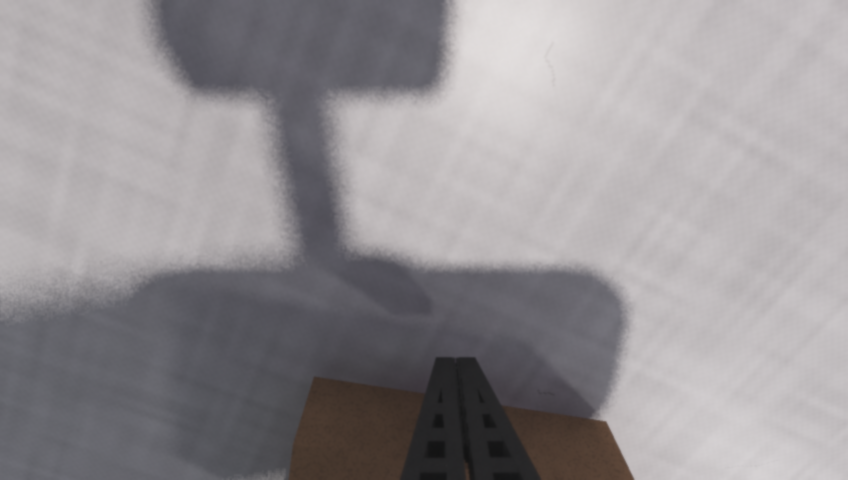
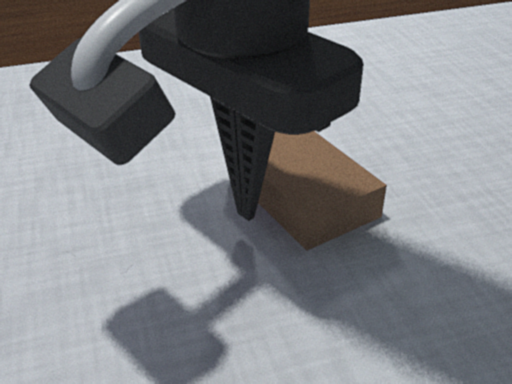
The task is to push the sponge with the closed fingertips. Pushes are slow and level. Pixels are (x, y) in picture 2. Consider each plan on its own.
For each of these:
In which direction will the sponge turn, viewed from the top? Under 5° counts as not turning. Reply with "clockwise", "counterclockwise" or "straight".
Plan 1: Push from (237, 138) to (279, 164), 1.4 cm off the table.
straight
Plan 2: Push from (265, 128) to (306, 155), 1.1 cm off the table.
clockwise
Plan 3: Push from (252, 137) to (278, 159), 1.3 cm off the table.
straight
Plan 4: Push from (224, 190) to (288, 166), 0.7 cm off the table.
clockwise
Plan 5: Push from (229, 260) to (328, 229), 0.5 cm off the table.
counterclockwise
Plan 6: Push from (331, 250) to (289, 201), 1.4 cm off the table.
clockwise
